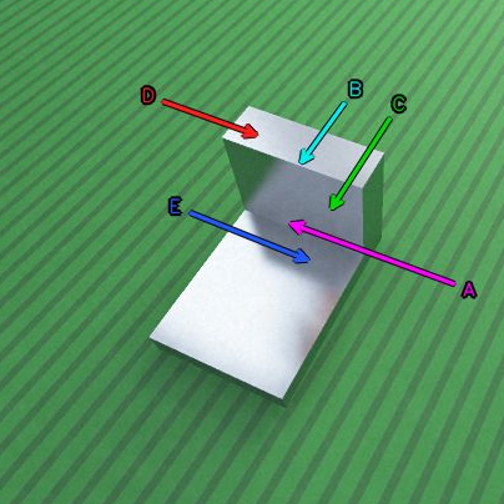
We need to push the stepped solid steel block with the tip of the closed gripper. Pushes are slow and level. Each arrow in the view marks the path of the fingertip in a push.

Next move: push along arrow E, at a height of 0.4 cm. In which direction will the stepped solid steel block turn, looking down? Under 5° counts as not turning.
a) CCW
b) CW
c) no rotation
c
